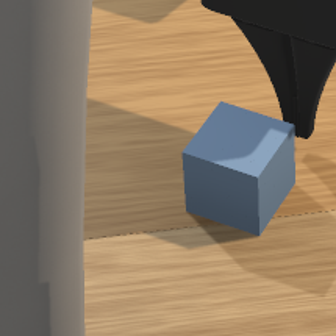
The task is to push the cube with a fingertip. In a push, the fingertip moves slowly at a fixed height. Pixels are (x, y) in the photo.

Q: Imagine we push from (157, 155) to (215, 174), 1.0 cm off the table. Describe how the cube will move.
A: It slides along with almost no turn.
